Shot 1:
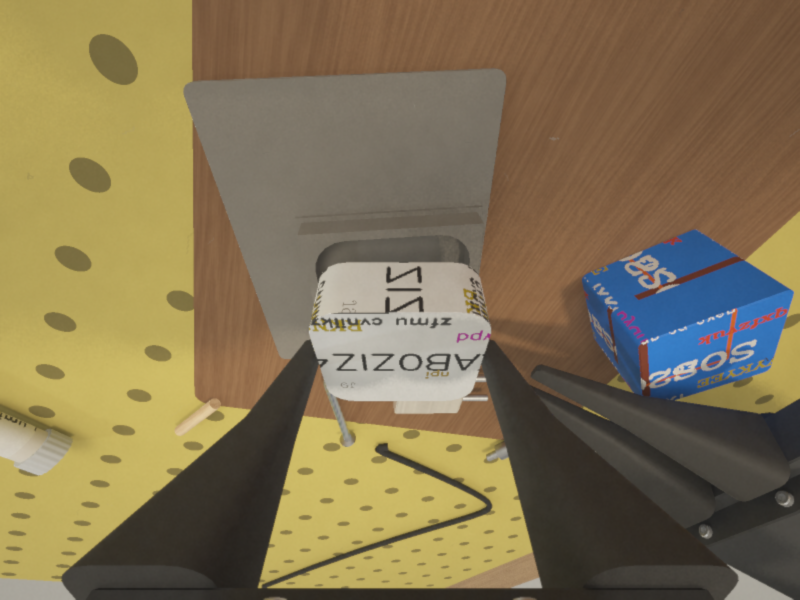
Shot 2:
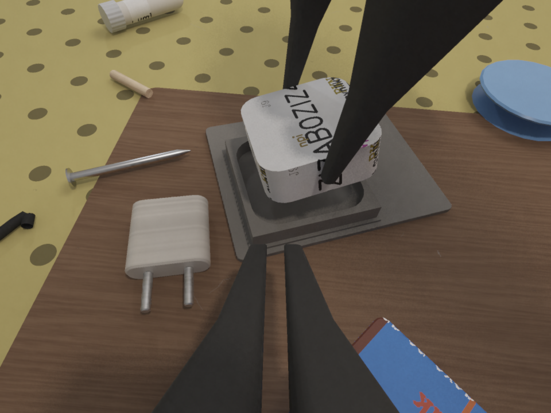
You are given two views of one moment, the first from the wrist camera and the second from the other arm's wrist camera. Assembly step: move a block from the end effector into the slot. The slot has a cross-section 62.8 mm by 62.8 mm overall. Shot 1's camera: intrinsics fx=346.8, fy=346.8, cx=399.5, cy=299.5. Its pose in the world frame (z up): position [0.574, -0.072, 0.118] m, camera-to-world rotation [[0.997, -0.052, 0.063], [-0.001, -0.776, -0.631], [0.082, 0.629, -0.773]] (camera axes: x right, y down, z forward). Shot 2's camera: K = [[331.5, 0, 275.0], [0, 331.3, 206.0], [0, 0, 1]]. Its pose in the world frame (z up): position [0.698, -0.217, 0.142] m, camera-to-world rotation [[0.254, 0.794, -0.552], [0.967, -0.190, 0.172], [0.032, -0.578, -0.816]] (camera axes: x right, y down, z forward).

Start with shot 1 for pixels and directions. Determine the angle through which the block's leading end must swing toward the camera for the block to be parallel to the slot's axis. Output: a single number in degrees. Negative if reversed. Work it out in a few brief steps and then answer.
If it were straight, the block would be seen about 42° from end-on
It's seen about 51° from end-on
Its tail end leans 51 - 42 = 9° away from the camera, so its leading end points toward the camera
So: -9
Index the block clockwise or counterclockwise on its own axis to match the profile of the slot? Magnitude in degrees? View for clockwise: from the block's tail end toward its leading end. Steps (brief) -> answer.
Across its leading end, its midline runs from (327, 316) to (472, 316)
Matched to the slot, that would run from (327, 317) to (472, 315)
So it's rolled about 1° clockwise
So: Counterclockwise, 1 degree
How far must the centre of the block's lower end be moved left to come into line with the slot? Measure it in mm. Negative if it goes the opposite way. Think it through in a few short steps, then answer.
Leading end at (400, 316), slot at (395, 301)
Gap along the axis ≈ 14.9 mm
Pushed straight in, it lands at (397, 293)
Its miss has a component of 2.8 px right
Scale that way ≈ 2.3 px/mm
Offset = 2.8 / 2.3 = 1.2 mm
So: +1.2
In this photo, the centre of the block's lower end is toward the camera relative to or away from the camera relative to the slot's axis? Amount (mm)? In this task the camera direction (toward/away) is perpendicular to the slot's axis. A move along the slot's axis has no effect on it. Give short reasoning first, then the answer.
Shot 1: leading end at (400, 316), slot at (395, 301)
Shot 2: leading end at (308, 152), slot at (298, 171)
Let g be the gap along the axis, d the offset away from shot 1's camera, and s the offset to the right in shot 1
s ≈ 1.2 mm
In shot 1 it looks 6.2 mm out along the axis: 0.64 g + 0.77 d = 6.2
In shot 2 it looks 10.6 mm out along the axis: 0.67 g - 0.34 d - 0.66 s = 10.6
Solving: g = 14.8 mm, d = -4.3 mm
So: Toward, 4.3 mm
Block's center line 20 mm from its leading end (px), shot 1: (400, 359)
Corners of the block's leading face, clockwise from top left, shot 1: (314, 262), (485, 262), (462, 356), (337, 356)
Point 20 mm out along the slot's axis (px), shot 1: (398, 333)
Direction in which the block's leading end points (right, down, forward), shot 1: [0.00, -0.74, 0.67]
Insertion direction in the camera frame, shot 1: [-0.08, -0.63, 0.77]
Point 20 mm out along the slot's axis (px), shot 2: (301, 145)
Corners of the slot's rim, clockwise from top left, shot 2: (232, 143), (329, 125), (372, 203), (258, 229)
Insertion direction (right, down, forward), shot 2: [-0.03, 0.58, 0.82]
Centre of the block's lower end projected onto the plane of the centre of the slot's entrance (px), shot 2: (305, 171)
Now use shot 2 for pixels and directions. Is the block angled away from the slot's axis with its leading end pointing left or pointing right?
Right
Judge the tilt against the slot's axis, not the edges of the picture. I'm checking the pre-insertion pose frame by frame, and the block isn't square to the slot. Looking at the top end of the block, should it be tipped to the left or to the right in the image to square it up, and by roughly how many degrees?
To the right, about 10°
